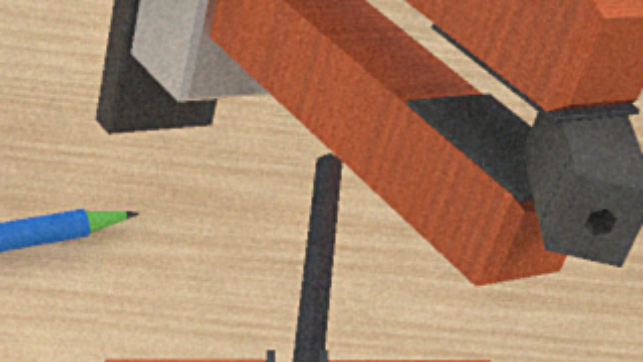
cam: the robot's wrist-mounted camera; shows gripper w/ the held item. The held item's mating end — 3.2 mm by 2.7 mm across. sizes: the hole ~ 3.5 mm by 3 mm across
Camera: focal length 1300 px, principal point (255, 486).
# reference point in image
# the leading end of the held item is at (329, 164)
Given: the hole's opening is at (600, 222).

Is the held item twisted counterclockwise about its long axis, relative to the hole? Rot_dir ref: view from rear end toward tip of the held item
Yes
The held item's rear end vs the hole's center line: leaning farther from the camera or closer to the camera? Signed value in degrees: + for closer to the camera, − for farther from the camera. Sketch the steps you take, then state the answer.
Tip at (329, 164)
30 mm back along its center line: (309, 349)
If it were straight, that would be at (327, 328)
The difference has a component of 18.0 px farther from the camera
At about 9.48 px/mm, that's 18.0 / 9.48 = 1.9 mm
Its rear end leans asin(1.9 / 30) = 4° that way, so its tip points closer to the camera
So: -4
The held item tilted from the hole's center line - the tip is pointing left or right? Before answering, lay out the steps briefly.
Tip at (329, 164)
30 mm back along its center line: (309, 349)
If it were straight, that would be at (327, 328)
The difference has a component of 22.4 px left
At about 11.3 px/mm, that's 22.4 / 11.3 = 2.0 mm
Its rear end leans asin(2.0 / 30) = 4° that way, so its tip points right
So: Right
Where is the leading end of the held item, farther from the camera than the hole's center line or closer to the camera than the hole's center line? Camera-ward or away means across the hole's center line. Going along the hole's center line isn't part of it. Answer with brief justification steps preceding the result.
Tip at (329, 164), hole at (600, 222)
Gap along the axis ≈ 0.9 mm
Pushed straight in, it lands at (329, 161)
Its miss has a component of 110.8 px closer to the camera
Scale that way ≈ 8.37 px/mm
Offset = 110.8 / 8.37 = 13.2 mm
So: Closer
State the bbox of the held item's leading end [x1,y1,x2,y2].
[315, 152, 342, 177]
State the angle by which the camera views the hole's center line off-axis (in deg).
32°
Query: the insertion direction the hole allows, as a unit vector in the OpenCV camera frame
[0.05, -0.66, 0.75]
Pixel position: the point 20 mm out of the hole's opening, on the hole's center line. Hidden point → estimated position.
(631, 328)
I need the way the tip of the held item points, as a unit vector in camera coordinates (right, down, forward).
[0.10, -0.71, 0.69]
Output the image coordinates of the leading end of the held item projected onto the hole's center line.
(601, 226)
